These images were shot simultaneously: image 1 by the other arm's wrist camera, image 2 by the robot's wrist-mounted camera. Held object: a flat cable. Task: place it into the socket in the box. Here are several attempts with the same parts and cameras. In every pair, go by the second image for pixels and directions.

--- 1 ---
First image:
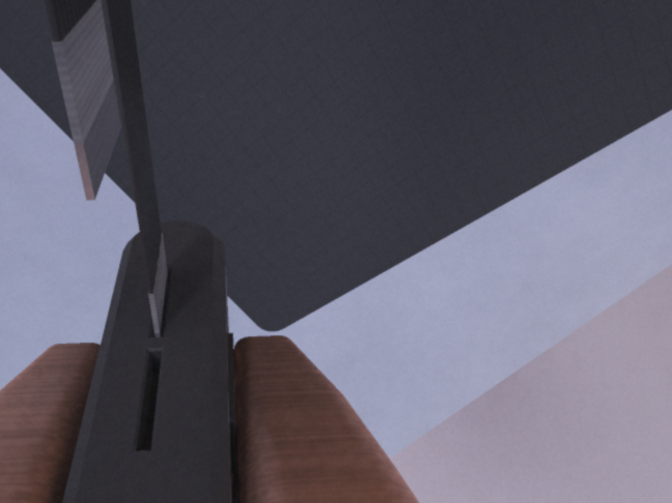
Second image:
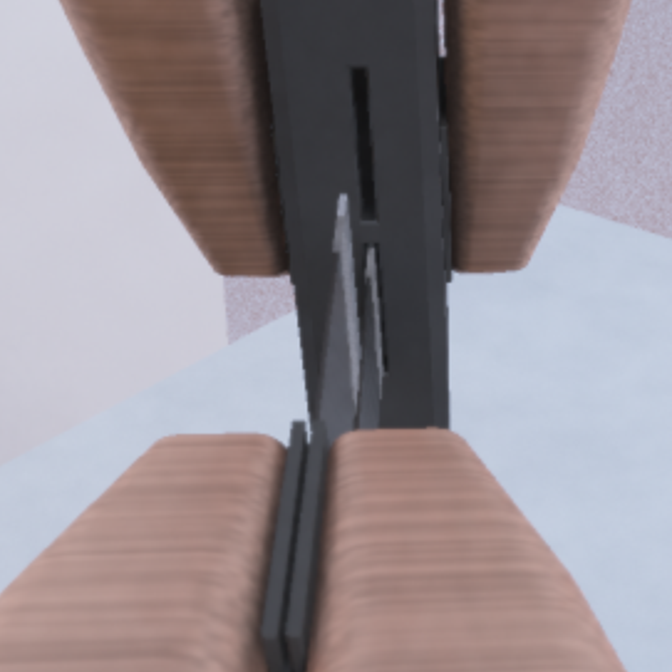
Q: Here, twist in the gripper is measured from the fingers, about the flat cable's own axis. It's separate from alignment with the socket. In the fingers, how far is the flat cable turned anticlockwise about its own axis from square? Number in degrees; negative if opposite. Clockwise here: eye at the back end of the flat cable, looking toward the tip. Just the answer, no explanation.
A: 0

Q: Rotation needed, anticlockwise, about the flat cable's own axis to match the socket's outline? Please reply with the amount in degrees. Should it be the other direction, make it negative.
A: 0

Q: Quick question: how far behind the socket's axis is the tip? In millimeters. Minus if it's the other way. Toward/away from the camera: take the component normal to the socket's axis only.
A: 0.0

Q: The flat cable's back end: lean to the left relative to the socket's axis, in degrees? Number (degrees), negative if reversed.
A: 0

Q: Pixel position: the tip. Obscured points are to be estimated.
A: (350, 276)

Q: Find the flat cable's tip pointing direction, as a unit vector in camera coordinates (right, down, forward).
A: [-0.08, -0.62, 0.78]

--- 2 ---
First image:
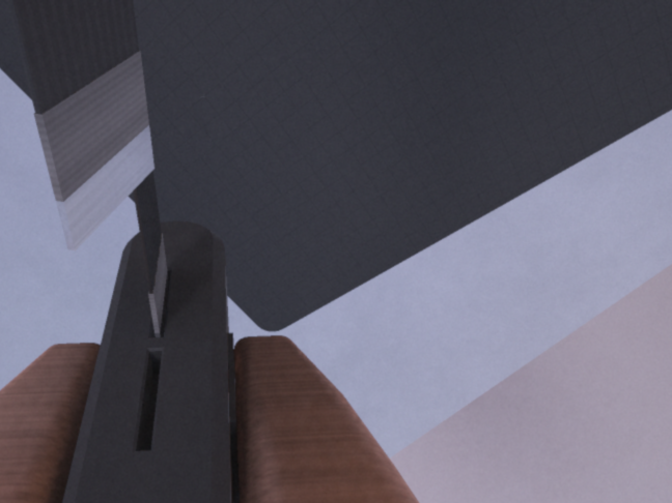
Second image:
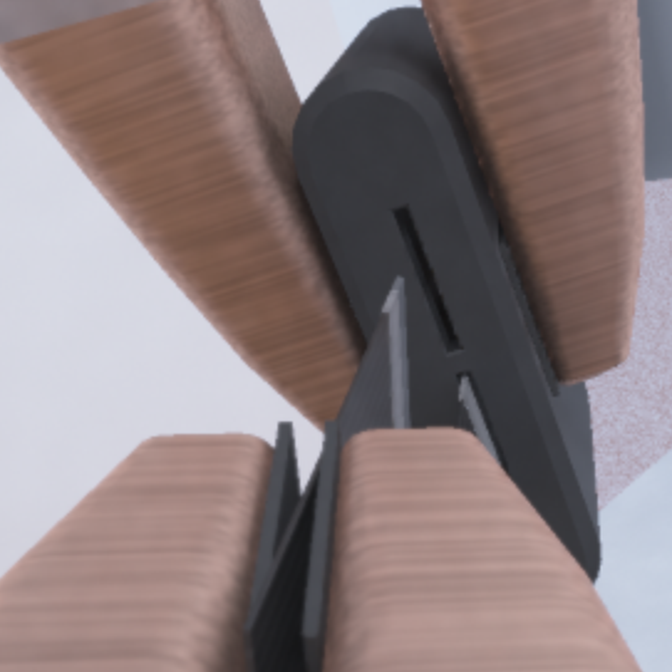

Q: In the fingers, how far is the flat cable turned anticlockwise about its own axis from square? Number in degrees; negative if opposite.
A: 0

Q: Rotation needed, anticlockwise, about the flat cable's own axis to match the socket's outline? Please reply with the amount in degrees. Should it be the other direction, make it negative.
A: 19

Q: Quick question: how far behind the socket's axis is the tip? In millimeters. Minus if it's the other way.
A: -0.2

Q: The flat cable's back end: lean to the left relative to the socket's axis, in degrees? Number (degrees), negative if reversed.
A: 2

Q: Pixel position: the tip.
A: (403, 360)

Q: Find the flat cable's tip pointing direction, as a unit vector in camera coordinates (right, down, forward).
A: [0.01, -0.44, 0.90]
